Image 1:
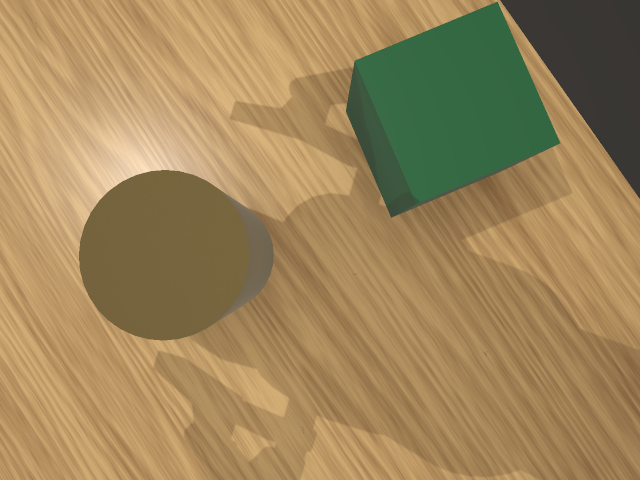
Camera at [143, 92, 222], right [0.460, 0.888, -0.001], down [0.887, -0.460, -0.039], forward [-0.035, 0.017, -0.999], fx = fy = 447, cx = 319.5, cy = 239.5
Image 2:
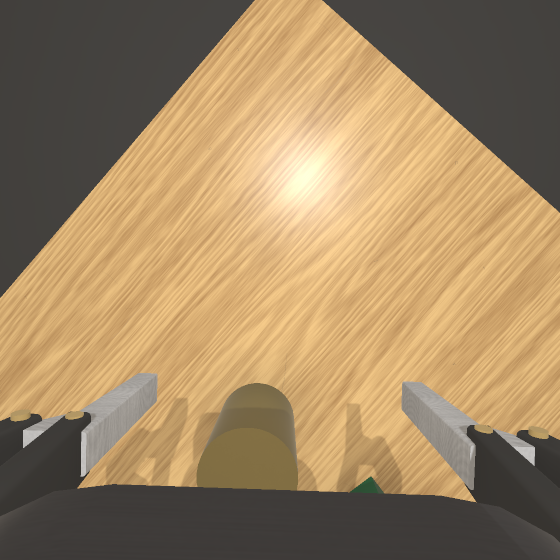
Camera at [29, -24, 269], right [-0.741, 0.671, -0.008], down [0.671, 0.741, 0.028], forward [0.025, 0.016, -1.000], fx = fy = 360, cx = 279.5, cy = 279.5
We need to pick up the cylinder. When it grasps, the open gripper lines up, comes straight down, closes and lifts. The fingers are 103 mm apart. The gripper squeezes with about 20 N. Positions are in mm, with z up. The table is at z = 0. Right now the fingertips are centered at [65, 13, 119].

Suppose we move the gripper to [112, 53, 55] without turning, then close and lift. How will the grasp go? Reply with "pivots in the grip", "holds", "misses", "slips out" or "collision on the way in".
holds

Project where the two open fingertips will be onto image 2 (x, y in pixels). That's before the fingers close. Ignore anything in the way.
[181, 454] and [352, 460]

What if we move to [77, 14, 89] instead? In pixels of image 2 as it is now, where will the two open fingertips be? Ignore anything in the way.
[161, 386] and [365, 393]

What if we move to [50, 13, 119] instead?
[183, 364] and [428, 372]

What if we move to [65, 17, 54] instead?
[199, 357] and [370, 362]

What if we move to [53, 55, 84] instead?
[252, 410] and [450, 416]
